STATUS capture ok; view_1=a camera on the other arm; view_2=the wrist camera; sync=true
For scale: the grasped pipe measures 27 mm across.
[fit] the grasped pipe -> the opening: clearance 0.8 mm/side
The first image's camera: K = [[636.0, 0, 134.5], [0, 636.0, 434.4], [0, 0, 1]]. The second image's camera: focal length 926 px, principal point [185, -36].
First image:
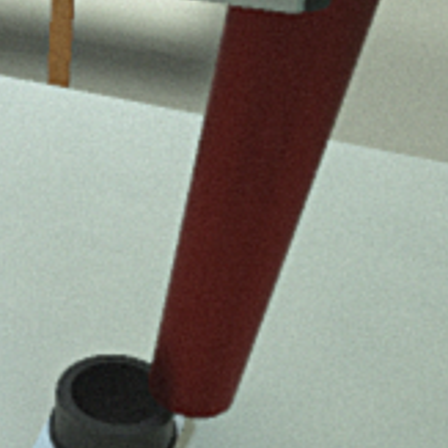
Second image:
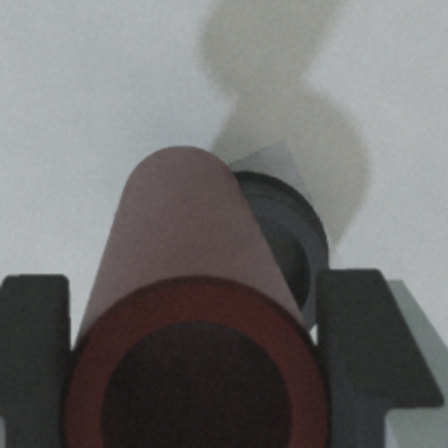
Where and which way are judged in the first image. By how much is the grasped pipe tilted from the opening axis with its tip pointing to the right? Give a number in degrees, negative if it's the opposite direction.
-2
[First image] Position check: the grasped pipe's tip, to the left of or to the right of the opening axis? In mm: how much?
22 mm right
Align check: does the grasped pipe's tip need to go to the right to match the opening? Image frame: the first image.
no
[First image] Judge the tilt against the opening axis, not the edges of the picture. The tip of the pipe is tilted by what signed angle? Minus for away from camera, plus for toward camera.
-3°
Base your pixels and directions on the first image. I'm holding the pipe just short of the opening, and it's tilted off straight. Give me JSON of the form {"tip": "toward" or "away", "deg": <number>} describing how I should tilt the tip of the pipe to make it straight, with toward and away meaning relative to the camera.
{"tip": "toward", "deg": 3}
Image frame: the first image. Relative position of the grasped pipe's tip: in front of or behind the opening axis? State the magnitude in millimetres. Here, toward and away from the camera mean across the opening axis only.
3 mm behind
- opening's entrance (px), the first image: [117, 391]
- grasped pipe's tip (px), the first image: [191, 386]
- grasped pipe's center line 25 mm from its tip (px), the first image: [210, 321]
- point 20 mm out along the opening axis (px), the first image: [123, 339]
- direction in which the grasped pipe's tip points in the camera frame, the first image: [-0.14, 0.66, 0.74]
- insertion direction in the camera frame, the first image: [-0.11, 0.70, 0.71]
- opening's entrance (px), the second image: [246, 277]
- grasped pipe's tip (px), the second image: [181, 207]
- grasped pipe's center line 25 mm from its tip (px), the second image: [183, 230]
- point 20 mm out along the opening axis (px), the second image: [253, 308]
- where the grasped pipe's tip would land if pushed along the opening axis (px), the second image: [181, 202]
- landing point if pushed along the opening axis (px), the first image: [189, 396]
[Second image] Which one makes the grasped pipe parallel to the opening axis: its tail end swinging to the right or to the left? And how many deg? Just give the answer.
1 degree left
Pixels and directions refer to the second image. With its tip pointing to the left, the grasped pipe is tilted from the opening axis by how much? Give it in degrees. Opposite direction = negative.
1
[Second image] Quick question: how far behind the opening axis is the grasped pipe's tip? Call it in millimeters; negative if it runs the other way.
-18
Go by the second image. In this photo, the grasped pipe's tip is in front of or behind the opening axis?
in front
